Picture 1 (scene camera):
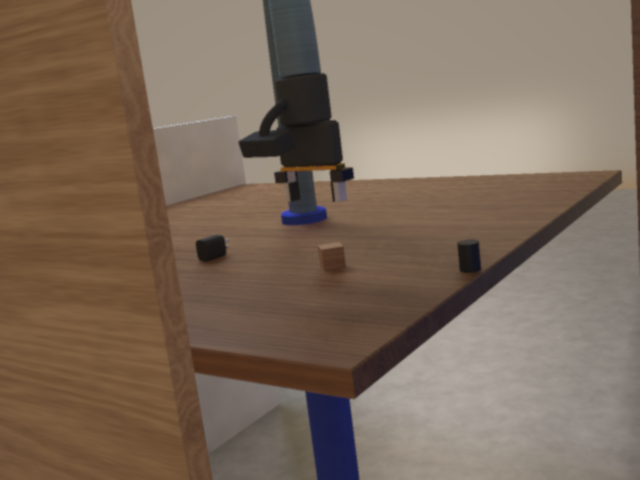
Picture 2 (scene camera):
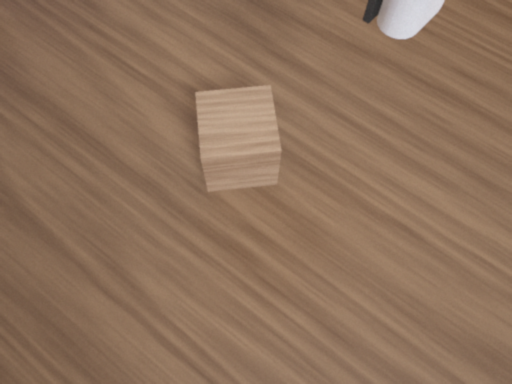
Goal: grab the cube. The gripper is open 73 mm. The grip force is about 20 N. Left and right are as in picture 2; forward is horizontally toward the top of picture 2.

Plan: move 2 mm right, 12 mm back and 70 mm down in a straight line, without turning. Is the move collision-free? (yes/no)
yes
